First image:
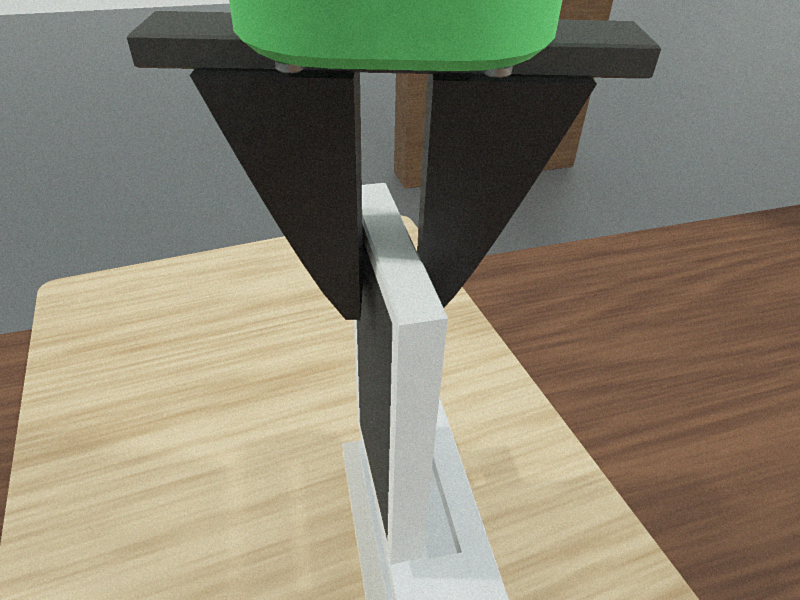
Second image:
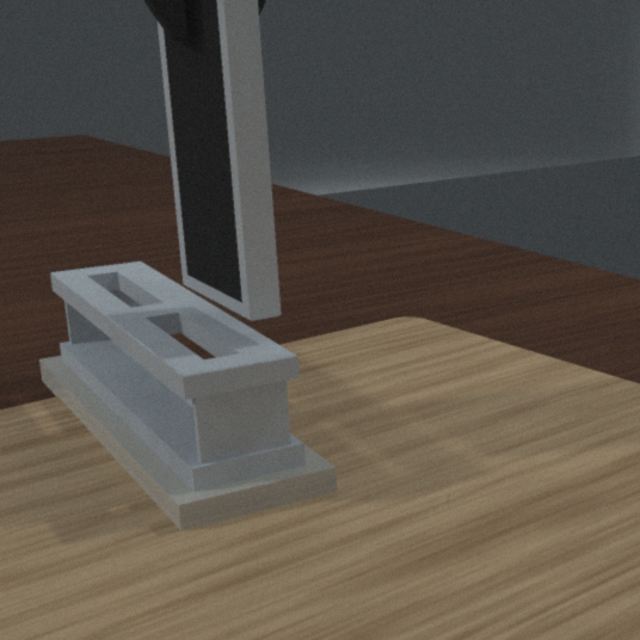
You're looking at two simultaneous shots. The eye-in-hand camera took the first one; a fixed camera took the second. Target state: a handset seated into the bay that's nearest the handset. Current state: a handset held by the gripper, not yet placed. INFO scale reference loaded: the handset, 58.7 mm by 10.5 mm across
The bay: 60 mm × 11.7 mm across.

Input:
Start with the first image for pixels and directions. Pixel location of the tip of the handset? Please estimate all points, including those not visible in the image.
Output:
(386, 483)
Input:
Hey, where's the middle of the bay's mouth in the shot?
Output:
(424, 479)
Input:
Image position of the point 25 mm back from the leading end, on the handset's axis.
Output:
(387, 441)
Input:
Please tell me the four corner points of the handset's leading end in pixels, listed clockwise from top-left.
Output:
(359, 423), (382, 419), (419, 557), (392, 563)
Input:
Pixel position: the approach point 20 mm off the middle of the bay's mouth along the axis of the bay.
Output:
(427, 447)
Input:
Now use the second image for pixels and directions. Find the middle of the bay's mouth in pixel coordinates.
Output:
(190, 334)
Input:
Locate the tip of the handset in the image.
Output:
(230, 300)
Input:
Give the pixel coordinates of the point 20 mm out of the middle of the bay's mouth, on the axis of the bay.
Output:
(184, 275)
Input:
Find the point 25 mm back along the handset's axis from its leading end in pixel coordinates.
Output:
(223, 227)
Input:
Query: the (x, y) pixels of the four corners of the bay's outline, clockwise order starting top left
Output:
(145, 317), (178, 312), (240, 353), (204, 359)
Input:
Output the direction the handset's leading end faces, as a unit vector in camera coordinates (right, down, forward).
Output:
[0.00, 0.95, 0.30]
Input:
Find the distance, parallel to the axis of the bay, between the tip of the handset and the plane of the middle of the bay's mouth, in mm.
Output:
8.3 mm
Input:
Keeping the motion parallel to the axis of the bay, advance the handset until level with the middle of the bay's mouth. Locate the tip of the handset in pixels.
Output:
(232, 324)
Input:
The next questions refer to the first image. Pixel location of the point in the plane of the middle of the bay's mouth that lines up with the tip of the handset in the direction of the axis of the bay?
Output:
(386, 496)
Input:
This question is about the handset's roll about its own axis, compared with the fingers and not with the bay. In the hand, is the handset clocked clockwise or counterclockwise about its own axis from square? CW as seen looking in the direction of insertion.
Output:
counterclockwise
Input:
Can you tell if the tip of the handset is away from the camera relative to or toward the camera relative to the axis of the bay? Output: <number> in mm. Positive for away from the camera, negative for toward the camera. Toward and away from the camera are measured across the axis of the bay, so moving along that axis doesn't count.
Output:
-8.1
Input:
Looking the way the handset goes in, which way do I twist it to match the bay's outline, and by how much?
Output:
Clockwise, 1.9°
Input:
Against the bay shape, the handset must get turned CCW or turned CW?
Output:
CW
